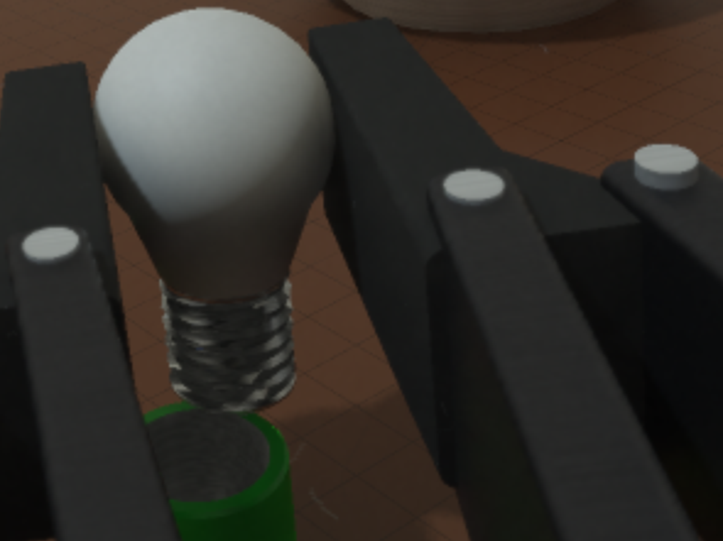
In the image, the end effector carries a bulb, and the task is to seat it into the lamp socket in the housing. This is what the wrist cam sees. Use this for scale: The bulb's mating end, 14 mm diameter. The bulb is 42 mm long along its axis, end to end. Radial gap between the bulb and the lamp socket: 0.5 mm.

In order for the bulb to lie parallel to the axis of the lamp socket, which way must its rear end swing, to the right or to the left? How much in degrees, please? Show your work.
Lower end at (232, 381)
30 mm back along its center line: (211, 125)
If it were straight, that would be at (206, 131)
The difference has a component of 5.9 px to the right
At about 9.77 px/mm, that's 5.9 / 9.77 = 0.6 mm
Its rear end leans asin(0.6 / 30) = 1° that way, so its lower end points to the left
Answer: Left, 1°
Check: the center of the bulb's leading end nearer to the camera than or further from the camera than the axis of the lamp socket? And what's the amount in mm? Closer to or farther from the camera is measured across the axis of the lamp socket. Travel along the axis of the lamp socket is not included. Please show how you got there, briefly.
Lower end at (232, 381), lamp socket at (197, 453)
Gap along the axis ≈ 3.0 mm
Pushed straight in, it lands at (235, 404)
Its miss has a component of 46.3 px further from the camera
Scale that way ≈ 5.95 px/mm
Offset = 46.3 / 5.95 = 7.8 mm
Answer: Further, 7.8 mm
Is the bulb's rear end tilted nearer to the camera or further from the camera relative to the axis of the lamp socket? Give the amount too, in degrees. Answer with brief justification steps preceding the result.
Lower end at (232, 381)
30 mm back along its center line: (211, 125)
If it were straight, that would be at (206, 131)
The difference has a component of 6.0 px further from the camera
At about 4.27 px/mm, that's 6.0 / 4.27 = 1.4 mm
Its rear end leans asin(1.4 / 30) = 3° that way, so its lower end points nearer to the camera
Answer: Further, 3°
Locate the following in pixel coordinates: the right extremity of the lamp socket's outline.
(269, 449)
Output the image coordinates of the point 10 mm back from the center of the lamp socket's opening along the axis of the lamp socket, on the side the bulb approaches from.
(188, 371)
